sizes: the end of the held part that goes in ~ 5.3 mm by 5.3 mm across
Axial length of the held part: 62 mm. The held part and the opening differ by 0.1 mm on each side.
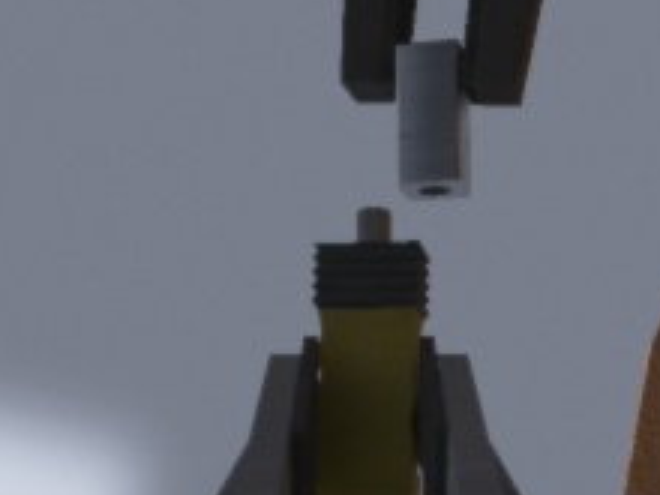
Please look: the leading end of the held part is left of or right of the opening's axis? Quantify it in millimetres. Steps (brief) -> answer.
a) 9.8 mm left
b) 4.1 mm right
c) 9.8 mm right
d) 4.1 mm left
Tip at (374, 211), opening at (434, 191)
Gap along the axis ≈ 3.7 mm
Pushed straight in, it lands at (374, 189)
Its miss has a component of 60.1 px left
Scale that way ≈ 6.11 px/mm
Offset = 60.1 / 6.11 = 9.8 mm
So: a
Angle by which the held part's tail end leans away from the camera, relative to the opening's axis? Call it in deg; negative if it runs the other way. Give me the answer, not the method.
-1
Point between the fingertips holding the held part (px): (369, 392)
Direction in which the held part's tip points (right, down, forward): [0.02, -0.98, 0.20]
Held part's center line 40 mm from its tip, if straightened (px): (374, 460)
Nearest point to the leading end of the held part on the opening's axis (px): (434, 213)
